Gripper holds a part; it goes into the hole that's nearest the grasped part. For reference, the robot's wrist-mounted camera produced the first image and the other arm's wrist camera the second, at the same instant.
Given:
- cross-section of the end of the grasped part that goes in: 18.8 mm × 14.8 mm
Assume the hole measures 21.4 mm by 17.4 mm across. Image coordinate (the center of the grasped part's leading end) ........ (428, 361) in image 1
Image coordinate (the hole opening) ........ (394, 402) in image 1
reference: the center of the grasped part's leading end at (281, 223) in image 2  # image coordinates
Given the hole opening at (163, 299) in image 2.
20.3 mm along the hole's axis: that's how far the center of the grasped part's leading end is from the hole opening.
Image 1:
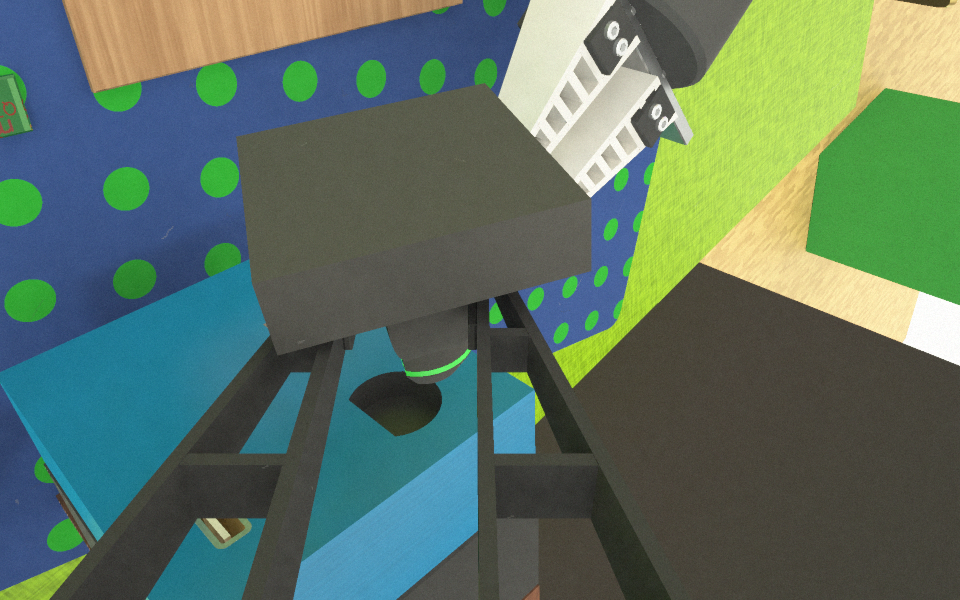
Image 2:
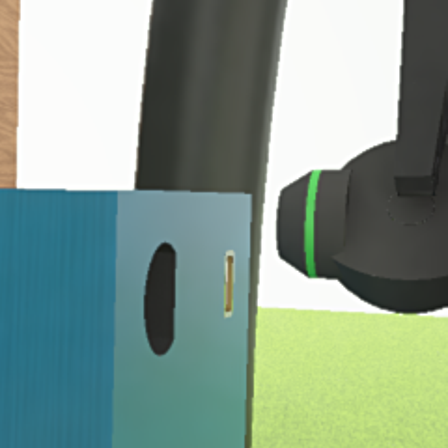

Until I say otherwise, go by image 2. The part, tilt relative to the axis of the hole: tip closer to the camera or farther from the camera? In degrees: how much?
4° closer
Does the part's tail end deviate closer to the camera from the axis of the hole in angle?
No
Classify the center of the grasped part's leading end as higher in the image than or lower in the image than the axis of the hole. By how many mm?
14.7 mm higher
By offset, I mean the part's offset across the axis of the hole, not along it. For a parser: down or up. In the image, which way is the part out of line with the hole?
up
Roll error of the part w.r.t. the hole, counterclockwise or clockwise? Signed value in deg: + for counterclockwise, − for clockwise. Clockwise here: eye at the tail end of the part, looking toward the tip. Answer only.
-27
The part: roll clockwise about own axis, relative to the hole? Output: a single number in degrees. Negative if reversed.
27
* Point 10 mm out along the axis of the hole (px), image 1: (389, 368)
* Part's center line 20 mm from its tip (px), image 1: (413, 279)
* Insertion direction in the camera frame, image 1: [0.05, 0.81, 0.58]
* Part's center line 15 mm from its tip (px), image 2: (379, 225)
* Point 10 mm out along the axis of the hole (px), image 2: (218, 302)
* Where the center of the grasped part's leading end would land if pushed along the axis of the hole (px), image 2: (166, 220)
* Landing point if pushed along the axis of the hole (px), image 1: (437, 435)
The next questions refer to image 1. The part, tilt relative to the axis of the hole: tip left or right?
Right
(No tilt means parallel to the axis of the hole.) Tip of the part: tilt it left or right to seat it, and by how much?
Left by 3°
